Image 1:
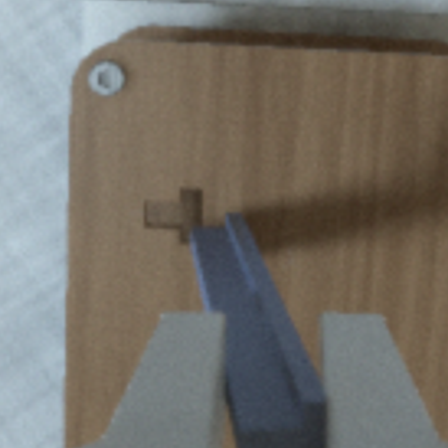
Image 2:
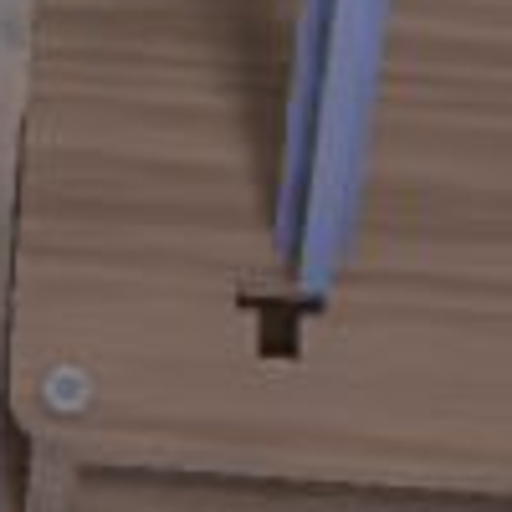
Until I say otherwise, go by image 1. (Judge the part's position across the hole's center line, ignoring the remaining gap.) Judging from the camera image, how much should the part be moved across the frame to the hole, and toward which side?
6 mm toward the left
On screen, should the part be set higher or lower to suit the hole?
higher
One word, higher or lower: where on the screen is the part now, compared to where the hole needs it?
lower
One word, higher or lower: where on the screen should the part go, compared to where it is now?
higher
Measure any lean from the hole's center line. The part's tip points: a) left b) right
a
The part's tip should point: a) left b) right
b
